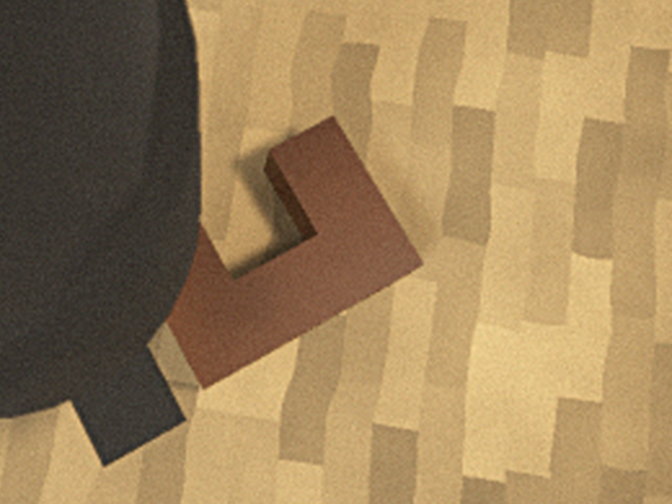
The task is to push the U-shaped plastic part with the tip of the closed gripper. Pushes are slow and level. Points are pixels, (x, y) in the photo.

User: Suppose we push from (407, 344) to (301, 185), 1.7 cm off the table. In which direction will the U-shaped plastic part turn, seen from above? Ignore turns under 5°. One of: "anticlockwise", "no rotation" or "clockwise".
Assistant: anticlockwise

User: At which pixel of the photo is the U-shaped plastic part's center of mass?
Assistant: (272, 263)

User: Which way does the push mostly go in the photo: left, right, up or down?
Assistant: up
